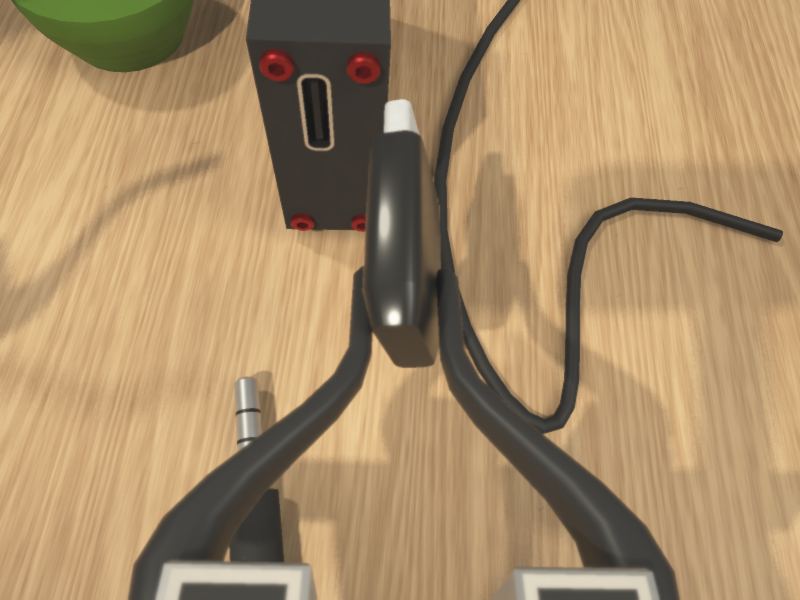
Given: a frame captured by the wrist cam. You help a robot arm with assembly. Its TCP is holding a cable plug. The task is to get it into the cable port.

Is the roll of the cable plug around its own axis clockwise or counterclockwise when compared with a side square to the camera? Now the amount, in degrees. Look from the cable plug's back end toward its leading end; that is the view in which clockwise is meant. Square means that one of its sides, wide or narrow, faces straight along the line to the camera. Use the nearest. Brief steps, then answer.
Across its leading end, its midline runs from (395, 140) to (420, 136)
Square to the camera, that would run from (395, 138) to (420, 138)
So it's rolled about 12° counterclockwise
Answer: counterclockwise, 12 deg

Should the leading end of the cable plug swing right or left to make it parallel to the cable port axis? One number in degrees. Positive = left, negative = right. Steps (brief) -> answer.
Leading end at (407, 138)
30 mm back along its center line: (406, 264)
If it were straight, that would be at (412, 264)
The difference has a component of 5.7 px left
At about 5.33 px/mm, that's 5.7 / 5.33 = 1.1 mm
Its back end leans asin(1.1 / 30) = 2° that way, so its leading end points right
Answer: 2

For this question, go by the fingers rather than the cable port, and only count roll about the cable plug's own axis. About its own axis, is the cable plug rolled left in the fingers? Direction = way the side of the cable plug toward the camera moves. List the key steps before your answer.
Across its leading end, its midline runs from (395, 140) to (420, 136)
Square in the fingers, that would run from (395, 137) to (420, 139)
So it's rolled about 15° left
Answer: yes

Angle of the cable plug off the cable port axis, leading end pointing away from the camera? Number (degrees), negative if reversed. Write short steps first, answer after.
If it were straight, the cable plug would be seen about 49° from end-on
It's seen about 49° from end-on
Its back end leans 49 - 49 = 0°
Answer: 0

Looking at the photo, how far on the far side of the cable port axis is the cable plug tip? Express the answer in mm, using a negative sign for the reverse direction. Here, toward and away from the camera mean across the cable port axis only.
-9.8

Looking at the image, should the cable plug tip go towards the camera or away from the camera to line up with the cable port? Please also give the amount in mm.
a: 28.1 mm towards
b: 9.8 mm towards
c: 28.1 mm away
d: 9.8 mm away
d

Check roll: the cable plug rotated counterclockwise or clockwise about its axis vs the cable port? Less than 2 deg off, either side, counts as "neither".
counterclockwise
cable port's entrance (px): (316, 115)
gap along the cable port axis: 14.5 mm
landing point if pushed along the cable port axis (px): (406, 86)
